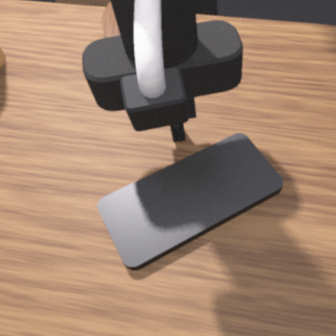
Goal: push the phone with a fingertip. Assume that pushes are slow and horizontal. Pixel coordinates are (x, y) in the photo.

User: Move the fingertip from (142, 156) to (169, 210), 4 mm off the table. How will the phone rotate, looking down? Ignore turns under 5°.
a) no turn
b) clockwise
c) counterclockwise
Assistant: c
